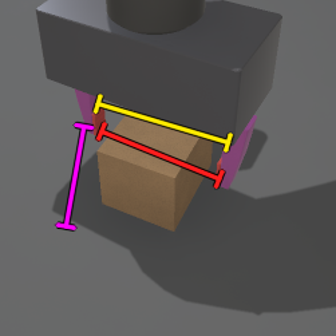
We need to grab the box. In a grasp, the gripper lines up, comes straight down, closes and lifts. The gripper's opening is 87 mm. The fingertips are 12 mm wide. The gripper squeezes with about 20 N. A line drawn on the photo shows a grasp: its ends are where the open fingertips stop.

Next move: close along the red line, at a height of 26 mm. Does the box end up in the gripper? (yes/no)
yes
